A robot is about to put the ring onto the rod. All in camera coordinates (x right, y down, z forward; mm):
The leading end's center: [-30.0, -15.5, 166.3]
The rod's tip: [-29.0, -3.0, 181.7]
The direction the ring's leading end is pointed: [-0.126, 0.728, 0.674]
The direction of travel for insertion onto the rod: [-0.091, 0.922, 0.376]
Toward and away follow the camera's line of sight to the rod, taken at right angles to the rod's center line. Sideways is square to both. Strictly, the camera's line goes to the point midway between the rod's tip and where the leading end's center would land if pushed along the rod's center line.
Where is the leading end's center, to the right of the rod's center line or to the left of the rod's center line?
left

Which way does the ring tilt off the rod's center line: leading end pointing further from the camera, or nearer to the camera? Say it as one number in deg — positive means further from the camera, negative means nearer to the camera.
21

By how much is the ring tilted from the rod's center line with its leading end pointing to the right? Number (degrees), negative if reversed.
1

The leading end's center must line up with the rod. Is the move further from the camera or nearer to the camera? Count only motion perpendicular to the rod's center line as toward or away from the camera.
further
